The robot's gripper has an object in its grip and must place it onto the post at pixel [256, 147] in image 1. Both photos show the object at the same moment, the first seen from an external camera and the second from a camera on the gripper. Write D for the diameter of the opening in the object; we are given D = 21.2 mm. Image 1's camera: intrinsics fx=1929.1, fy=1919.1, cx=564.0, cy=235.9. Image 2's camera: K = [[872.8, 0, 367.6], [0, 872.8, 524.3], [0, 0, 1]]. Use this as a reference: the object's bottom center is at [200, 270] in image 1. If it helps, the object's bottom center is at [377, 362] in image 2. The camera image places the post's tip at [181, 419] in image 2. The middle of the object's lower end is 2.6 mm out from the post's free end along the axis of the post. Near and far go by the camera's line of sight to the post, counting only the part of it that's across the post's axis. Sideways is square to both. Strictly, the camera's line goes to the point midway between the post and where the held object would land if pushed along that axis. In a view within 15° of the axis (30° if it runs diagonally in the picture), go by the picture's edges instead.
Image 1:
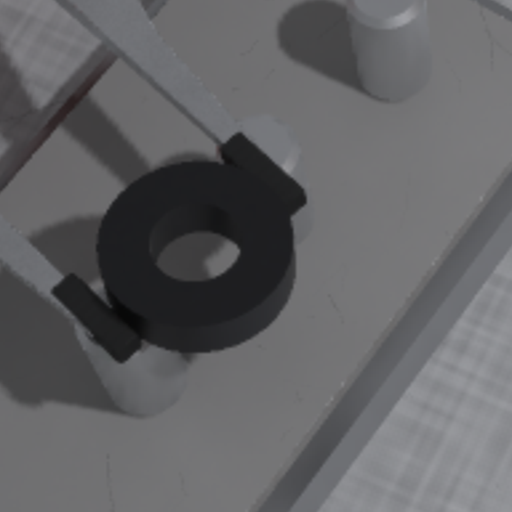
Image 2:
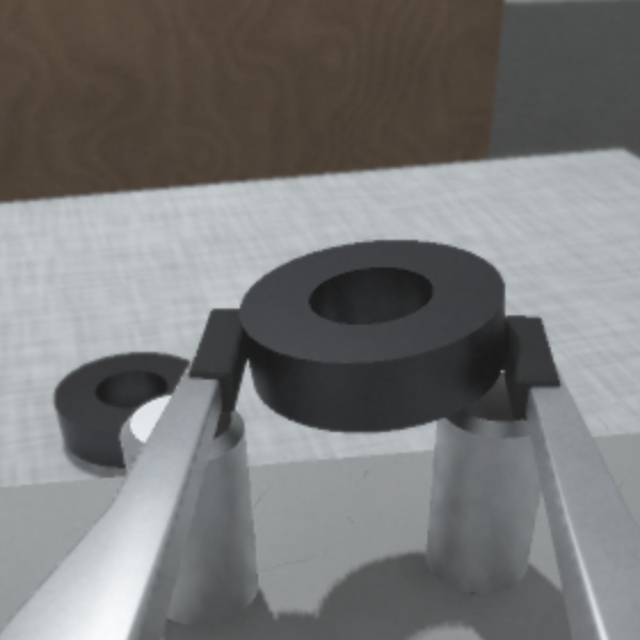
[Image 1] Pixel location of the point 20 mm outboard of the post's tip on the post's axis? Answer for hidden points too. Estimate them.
[245, 106]

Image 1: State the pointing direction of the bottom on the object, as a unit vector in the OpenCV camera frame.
[-0.08, 0.51, 0.85]

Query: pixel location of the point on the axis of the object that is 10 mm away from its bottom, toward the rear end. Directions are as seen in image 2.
[372, 310]

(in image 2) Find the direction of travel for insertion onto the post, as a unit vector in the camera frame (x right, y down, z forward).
[-0.02, 0.77, 0.64]

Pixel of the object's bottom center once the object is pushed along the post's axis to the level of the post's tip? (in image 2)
[377, 375]

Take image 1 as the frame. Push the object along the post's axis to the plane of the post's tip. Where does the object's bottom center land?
[202, 274]

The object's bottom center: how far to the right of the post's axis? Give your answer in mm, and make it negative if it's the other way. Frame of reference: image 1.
-22

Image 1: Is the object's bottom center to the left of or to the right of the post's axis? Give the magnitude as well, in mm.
left, 22 mm

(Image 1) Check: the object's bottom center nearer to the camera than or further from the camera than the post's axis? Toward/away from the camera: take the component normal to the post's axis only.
nearer

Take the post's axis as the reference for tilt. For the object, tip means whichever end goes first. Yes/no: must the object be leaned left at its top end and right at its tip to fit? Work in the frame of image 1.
yes

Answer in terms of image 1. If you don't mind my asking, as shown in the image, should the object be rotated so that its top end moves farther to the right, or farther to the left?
Its top end should move 5° farther to the left.

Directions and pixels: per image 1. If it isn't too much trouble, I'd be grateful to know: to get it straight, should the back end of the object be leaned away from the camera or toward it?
Toward

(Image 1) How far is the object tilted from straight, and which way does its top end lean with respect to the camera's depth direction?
4 degrees, top end away from the camera

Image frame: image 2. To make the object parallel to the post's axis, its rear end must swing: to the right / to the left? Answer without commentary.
right

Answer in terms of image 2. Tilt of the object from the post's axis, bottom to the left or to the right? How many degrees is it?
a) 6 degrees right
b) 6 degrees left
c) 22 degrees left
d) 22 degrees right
a

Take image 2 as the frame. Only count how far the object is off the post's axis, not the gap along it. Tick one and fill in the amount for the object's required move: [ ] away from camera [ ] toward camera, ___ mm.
Toward camera, 12 mm
